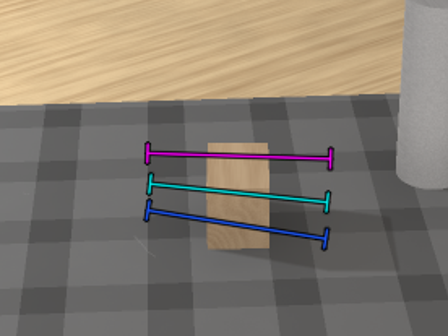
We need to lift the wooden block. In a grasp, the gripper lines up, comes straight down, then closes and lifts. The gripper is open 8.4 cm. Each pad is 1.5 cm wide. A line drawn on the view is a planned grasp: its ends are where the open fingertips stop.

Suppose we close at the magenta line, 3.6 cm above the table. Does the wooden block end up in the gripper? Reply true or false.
false
